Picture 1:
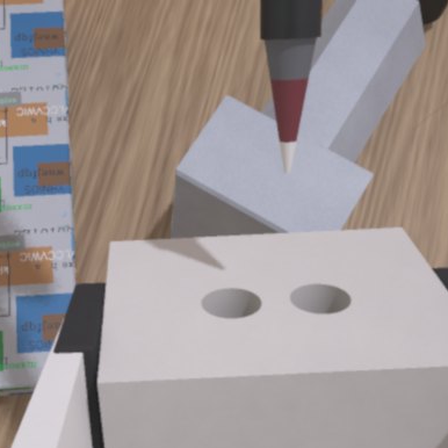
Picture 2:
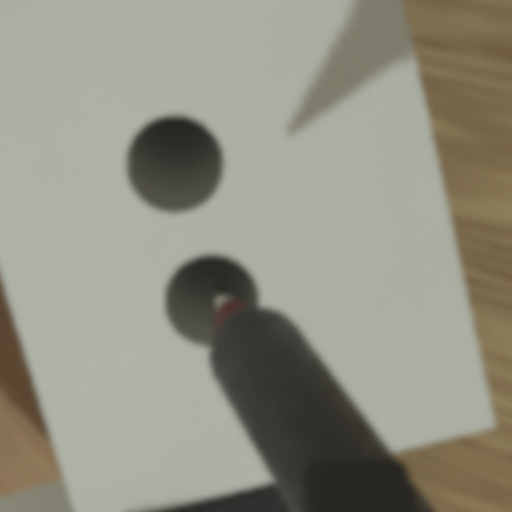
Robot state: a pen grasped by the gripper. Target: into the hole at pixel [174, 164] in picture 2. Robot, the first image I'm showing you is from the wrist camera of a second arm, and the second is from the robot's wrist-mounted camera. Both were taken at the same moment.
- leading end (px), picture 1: (287,173)
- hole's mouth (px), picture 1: (231,302)
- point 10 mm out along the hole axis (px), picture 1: (231,244)
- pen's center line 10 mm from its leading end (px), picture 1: (288,99)
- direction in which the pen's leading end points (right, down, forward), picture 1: [0.05, 0.91, 0.40]
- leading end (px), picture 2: (220,299)
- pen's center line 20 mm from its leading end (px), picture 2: (262,362)
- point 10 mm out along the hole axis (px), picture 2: (174,191)
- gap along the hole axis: 19.8 mm
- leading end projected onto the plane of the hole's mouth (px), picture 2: (218,238)
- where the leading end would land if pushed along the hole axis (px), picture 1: (280,293)
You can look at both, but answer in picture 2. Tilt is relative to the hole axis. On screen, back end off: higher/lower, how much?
Higher, 2°
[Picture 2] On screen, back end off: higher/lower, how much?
Higher, 2°
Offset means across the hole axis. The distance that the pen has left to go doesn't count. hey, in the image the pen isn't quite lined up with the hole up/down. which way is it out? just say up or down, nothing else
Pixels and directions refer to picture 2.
down
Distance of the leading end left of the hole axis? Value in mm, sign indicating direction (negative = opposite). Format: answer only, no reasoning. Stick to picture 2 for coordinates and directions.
-4.2
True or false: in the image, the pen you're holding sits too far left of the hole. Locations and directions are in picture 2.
False
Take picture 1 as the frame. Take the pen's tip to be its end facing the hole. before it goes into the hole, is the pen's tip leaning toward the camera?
yes
